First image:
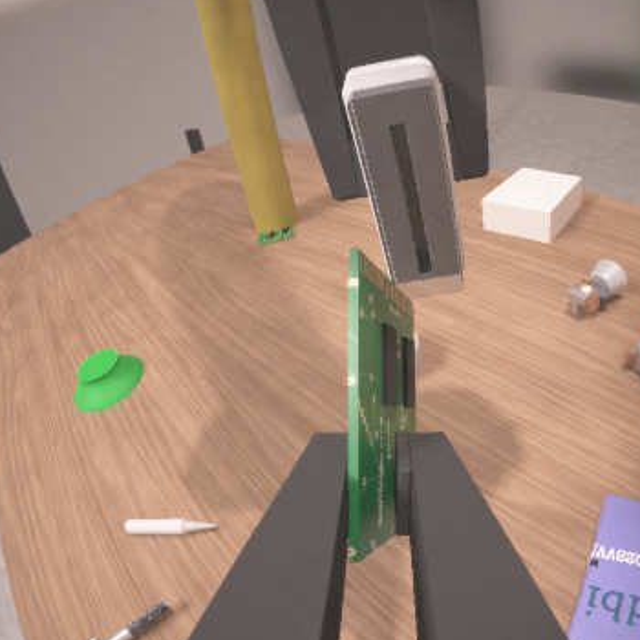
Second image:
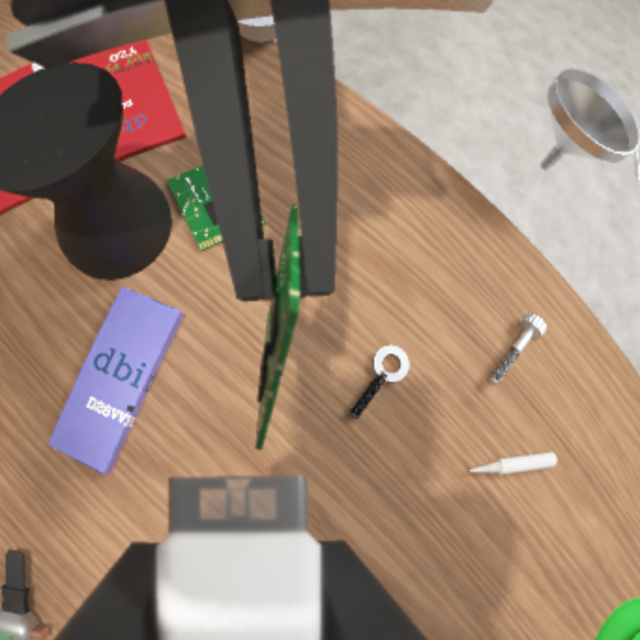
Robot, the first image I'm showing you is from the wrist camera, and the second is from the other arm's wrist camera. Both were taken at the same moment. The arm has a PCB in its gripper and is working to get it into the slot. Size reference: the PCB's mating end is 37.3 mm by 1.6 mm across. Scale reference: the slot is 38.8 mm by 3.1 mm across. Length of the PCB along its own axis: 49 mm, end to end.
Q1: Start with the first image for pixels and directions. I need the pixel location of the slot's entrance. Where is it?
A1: (413, 206)
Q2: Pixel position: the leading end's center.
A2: (387, 280)
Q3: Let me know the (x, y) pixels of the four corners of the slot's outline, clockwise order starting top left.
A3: (389, 126), (404, 124), (432, 273), (420, 275)
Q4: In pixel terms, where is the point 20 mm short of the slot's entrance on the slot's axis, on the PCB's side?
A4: (420, 260)
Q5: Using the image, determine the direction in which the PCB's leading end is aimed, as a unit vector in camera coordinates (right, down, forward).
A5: [0.00, -0.98, 0.20]
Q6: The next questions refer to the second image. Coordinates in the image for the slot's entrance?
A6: (237, 484)
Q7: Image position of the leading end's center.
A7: (274, 390)
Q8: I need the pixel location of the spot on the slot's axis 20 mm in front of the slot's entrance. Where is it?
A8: (236, 374)
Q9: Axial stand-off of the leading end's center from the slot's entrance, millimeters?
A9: 18.2 mm
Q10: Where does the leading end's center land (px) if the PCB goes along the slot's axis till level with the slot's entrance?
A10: (276, 485)
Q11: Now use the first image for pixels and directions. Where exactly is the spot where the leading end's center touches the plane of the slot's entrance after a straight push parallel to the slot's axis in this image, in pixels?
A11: (386, 230)
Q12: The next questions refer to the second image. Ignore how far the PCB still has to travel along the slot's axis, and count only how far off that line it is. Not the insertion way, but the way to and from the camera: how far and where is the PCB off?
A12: 5.1 mm too far from the camera
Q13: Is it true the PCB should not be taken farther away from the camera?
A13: Yes
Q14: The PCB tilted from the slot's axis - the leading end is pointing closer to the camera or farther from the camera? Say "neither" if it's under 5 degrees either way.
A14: Closer
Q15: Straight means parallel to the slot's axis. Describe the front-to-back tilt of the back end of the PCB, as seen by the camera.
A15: Leaning away from the camera
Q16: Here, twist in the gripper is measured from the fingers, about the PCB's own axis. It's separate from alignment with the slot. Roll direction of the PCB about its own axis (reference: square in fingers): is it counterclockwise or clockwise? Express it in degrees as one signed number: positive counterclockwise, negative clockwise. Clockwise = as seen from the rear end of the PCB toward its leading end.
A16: 18
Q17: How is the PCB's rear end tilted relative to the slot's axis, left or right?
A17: Right
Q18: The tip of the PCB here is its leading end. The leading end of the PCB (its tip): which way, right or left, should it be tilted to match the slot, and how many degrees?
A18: Right, 5°
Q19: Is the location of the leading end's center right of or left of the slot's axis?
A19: Right
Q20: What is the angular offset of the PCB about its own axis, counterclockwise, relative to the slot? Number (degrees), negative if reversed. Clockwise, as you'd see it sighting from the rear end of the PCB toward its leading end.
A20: 6
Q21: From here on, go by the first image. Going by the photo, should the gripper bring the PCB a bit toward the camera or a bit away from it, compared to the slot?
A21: A bit toward the camera, 5.7 mm.
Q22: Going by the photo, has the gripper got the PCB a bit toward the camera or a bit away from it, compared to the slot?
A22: A bit away from the camera, 5.7 mm.
